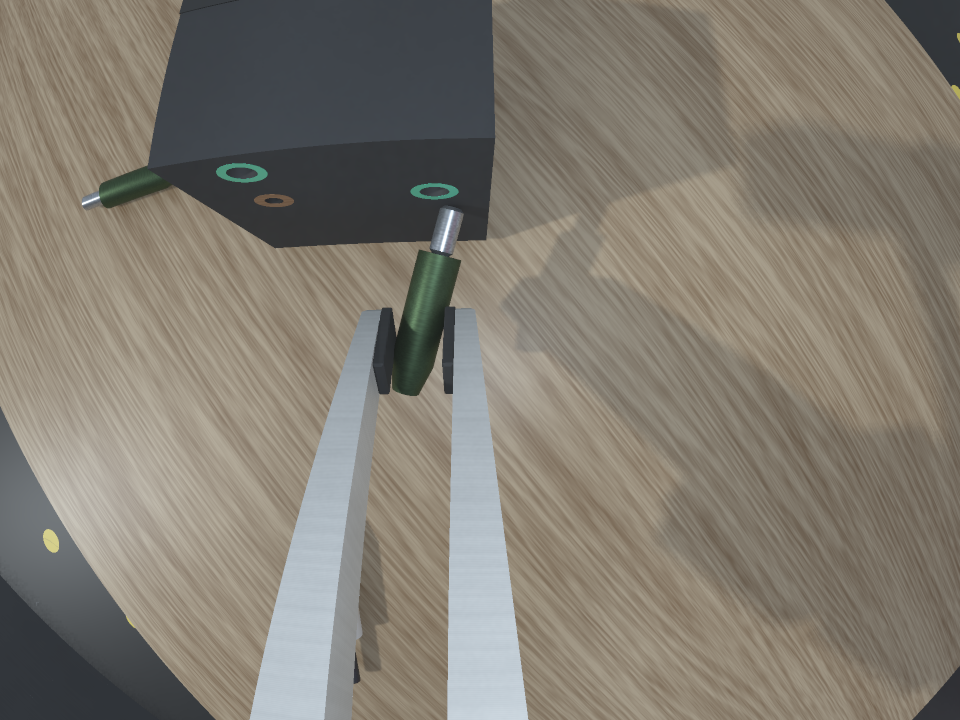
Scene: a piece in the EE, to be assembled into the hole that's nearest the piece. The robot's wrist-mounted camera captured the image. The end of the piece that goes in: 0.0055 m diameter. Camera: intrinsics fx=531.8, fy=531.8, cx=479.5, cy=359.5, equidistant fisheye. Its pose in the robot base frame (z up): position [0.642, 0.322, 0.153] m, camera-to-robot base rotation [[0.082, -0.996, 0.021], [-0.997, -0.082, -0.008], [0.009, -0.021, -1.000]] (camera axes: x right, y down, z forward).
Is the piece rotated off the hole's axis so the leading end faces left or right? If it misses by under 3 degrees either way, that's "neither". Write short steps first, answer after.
Leading end at (452, 207)
30 mm back along its center line: (419, 336)
If it were straight, that would be at (453, 341)
The difference has a component of 34.9 px left
At about 4.51 px/mm, that's 34.9 / 4.51 = 7.7 mm
Its rear end leans asin(7.7 / 30) = 15° that way, so its leading end points right
Answer: Right

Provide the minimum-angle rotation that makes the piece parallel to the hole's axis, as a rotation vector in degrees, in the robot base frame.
[-1, 12, 16]

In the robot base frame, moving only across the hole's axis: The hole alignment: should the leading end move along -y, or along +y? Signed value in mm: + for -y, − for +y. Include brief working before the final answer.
Move right ≈ -4.0 mm, along [0.09, -0.99, -0.06]
Move to the far side ≈ -8.7 mm, along [-0.01, 0.06, -1.00]
y: -4.0 × -0.99 + -8.7 × 0.06 = 3.4 mm
Answer: -3.4

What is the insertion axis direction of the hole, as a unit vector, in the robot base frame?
[1.00, 0.09, 0.00]

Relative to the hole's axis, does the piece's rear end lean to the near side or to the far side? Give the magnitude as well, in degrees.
Far side, 13 degrees

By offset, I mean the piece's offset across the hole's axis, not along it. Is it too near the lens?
No

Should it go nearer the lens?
Yes

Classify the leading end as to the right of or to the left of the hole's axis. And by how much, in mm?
Right, 4.0 mm

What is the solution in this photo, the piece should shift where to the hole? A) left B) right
A

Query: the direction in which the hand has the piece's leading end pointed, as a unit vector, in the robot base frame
[0.96, -0.18, 0.20]

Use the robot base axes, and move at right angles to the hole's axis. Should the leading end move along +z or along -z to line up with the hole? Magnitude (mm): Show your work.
Move right ≈ -4.0 mm, along [0.09, -0.99, -0.06]
Move to the far side ≈ -8.7 mm, along [-0.01, 0.06, -1.00]
z: -4.0 × -0.06 + -8.7 × -1.0 = 8.9 mm
Answer: +z, 8.9 mm
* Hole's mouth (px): (434, 191)
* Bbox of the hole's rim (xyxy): [419, 186, 449, 196]
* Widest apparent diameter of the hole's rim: 30 px
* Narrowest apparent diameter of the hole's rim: 10 px
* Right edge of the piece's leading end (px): (461, 209)
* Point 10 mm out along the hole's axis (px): (434, 237)
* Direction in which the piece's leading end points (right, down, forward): [0.26, -0.95, -0.18]
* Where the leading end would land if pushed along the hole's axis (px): (452, 204)
